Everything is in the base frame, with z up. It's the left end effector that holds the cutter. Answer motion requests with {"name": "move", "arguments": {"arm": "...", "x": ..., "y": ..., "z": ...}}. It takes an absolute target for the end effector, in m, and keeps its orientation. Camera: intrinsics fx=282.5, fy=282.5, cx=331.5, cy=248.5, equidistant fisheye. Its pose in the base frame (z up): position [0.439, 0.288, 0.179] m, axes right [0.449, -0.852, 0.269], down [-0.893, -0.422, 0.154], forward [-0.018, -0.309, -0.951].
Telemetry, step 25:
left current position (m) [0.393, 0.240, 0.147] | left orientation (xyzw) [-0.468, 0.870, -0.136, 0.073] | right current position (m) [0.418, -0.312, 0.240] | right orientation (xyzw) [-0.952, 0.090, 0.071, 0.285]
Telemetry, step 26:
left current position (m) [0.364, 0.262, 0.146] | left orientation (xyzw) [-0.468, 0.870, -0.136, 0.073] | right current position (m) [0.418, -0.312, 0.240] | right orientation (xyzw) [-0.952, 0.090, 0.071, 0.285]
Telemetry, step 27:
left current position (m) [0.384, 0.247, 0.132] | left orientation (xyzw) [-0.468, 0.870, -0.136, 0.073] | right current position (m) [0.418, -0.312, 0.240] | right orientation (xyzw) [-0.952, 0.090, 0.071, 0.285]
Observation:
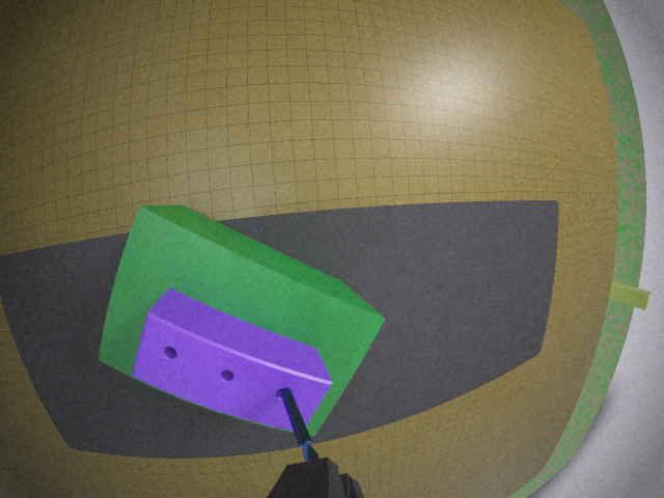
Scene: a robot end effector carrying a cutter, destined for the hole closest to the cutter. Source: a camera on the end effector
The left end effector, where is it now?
[0.384, 0.247, 0.132]
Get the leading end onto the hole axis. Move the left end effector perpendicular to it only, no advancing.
{"name": "move", "arguments": {"arm": "left", "x": 0.381, "y": 0.247, "z": 0.132}}
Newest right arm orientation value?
[-0.952, 0.090, 0.071, 0.285]
